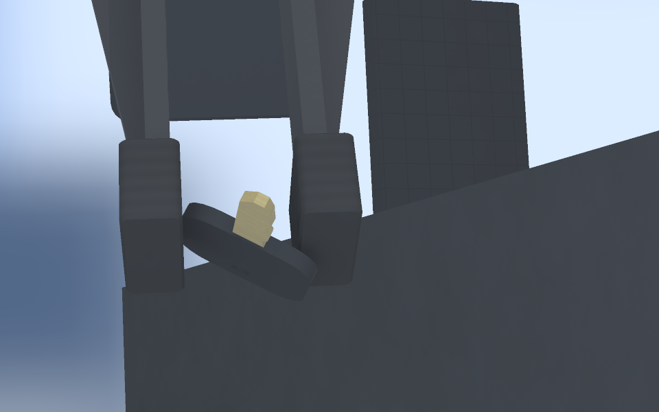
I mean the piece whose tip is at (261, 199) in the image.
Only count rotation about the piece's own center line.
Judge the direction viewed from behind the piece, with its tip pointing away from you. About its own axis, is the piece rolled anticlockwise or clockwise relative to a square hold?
Anticlockwise
